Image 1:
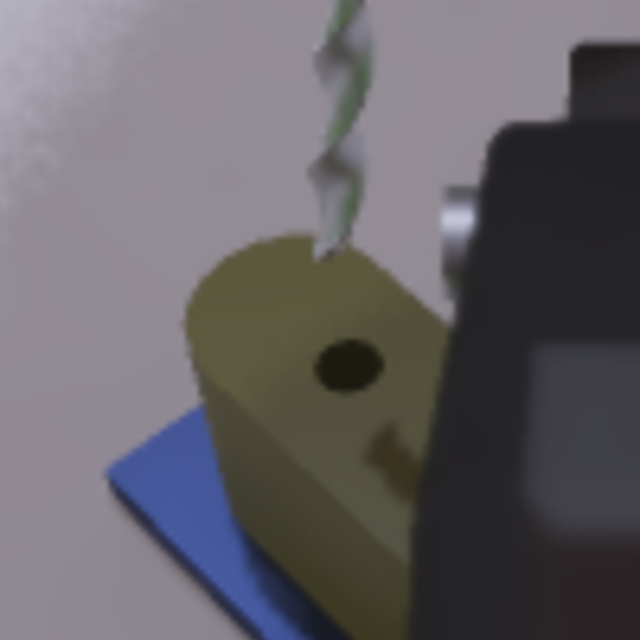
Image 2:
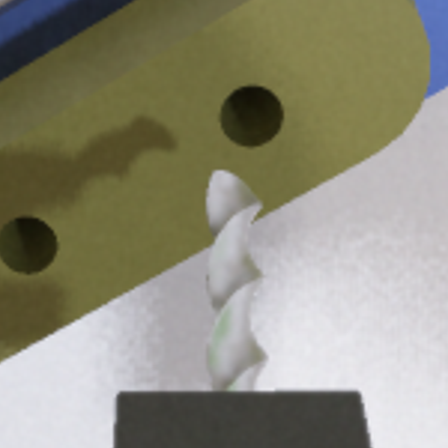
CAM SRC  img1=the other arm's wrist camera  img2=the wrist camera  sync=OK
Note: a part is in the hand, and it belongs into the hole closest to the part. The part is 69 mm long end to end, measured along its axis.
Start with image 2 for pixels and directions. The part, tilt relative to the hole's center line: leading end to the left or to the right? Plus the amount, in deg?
right, 1°
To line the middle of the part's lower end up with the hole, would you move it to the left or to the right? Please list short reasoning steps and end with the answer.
Leading end at (233, 188), hole at (251, 116)
Gap along the axis ≈ 19.5 mm
Pushed straight in, it lands at (229, 121)
Its miss has a component of 22.9 px to the left
Scale that way ≈ 9.98 px/mm
Offset = 22.9 / 9.98 = 2.3 mm
=> right
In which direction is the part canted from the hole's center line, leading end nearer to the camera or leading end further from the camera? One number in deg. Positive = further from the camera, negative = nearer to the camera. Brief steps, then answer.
If it were straight, the part would be seen about 20° from end-on
It's seen about 29° from end-on
Its tail end leans 29 - 20 = 9° further from the camera, so its leading end points nearer to the camera
=> -9
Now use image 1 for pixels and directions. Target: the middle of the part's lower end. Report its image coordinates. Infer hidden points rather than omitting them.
(333, 242)
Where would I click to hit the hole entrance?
(349, 366)
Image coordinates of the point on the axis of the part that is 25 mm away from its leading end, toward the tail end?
(345, 27)
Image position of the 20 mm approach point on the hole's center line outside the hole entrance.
(324, 220)
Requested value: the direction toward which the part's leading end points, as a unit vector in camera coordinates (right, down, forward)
[-0.09, 0.61, 0.79]
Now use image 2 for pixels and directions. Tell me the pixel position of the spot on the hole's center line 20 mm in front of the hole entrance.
(258, 185)
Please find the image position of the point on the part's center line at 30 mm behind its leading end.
(238, 367)
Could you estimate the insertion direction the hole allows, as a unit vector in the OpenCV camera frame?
[0.04, -0.53, 0.85]
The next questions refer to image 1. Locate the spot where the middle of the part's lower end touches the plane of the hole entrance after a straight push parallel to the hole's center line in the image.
(357, 383)
